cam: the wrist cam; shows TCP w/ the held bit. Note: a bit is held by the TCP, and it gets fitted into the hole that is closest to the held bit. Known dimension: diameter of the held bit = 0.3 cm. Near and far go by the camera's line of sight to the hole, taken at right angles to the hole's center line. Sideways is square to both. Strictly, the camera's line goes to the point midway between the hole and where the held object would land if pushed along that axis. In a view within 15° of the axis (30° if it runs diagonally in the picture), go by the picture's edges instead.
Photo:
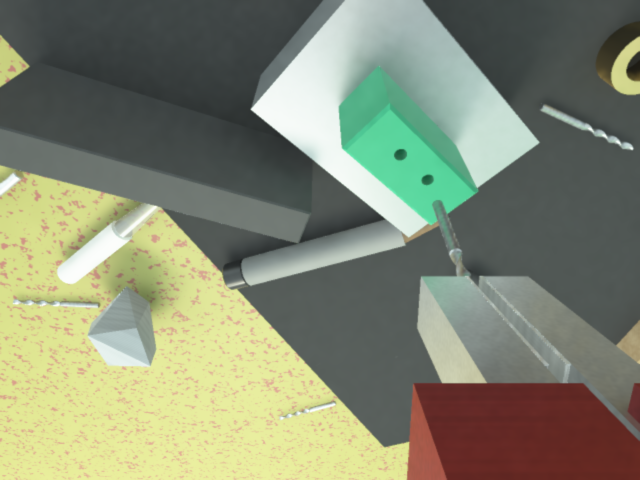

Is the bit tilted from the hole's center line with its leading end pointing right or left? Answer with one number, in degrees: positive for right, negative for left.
-1

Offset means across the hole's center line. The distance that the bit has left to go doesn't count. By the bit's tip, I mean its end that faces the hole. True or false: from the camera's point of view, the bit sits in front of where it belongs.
False

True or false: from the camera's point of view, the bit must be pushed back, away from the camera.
False

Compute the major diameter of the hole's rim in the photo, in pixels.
13 px

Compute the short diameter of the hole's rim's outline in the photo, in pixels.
10 px

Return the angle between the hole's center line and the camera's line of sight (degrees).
35°

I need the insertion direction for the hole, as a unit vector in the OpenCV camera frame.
[0.00, -0.65, 0.76]

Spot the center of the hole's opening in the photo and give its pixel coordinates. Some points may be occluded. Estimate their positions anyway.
(427, 179)

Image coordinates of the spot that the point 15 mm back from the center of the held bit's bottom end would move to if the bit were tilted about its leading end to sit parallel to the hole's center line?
(449, 237)

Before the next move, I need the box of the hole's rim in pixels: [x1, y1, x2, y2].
[421, 174, 434, 185]

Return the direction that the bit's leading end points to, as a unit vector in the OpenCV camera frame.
[-0.01, -0.64, 0.77]

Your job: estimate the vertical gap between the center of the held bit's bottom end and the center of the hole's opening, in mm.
8 mm

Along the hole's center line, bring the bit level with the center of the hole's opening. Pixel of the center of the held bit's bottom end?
(431, 187)

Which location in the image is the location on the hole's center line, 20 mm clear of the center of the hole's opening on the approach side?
(442, 221)

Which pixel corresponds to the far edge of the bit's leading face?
(438, 207)

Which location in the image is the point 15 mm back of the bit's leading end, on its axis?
(449, 237)

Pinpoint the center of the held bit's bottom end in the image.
(437, 203)
